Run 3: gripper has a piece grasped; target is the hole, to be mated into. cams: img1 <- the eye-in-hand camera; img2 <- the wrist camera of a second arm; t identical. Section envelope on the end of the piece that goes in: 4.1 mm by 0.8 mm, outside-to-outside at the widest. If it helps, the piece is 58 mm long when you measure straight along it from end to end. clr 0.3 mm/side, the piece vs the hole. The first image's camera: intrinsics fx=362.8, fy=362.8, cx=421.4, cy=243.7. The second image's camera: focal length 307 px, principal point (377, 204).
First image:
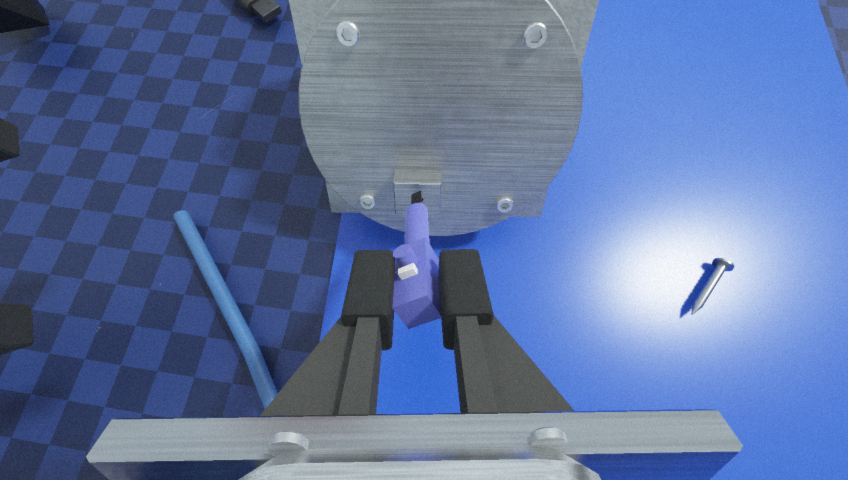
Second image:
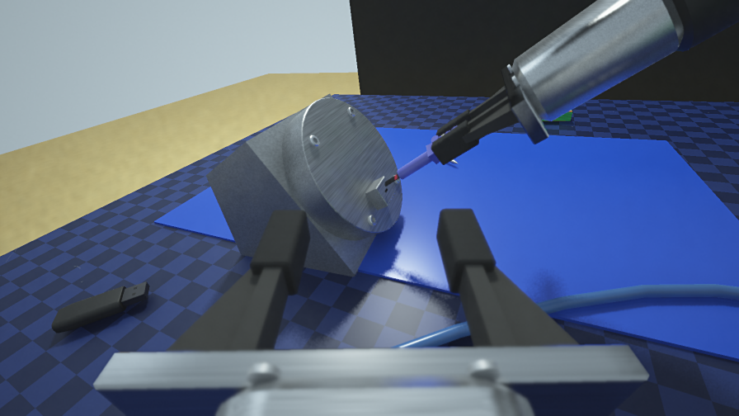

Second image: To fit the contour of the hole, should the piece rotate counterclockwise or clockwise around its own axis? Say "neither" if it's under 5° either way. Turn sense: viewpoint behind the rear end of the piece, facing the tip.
Clockwise
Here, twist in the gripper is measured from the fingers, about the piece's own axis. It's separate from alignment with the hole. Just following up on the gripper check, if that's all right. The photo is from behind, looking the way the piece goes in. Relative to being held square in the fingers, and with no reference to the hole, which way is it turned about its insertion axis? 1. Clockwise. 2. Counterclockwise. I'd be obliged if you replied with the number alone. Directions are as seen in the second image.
2
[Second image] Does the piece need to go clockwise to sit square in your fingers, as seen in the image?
Yes
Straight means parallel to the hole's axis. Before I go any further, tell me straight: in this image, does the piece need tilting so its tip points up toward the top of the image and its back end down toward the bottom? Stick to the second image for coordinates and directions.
Yes
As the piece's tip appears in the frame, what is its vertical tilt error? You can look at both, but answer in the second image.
Tip tilted down
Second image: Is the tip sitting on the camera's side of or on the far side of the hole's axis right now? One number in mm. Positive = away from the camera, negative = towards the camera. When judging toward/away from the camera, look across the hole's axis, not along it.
-2
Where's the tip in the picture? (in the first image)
(416, 193)
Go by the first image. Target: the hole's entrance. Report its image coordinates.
(417, 199)
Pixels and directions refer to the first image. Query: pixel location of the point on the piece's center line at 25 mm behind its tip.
(416, 232)
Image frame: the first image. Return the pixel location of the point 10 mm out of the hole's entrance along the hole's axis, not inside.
(415, 215)
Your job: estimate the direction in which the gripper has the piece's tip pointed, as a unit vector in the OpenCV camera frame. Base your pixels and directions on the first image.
[-0.02, -0.58, 0.81]
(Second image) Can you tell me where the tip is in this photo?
(385, 184)
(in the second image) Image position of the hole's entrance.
(386, 190)
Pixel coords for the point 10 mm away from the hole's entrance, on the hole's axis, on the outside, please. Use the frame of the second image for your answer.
(398, 184)
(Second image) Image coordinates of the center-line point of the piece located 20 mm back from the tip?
(409, 168)
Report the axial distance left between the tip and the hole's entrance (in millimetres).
2
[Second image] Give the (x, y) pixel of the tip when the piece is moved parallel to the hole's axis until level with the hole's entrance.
(382, 185)
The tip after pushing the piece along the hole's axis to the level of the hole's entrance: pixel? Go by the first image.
(416, 189)
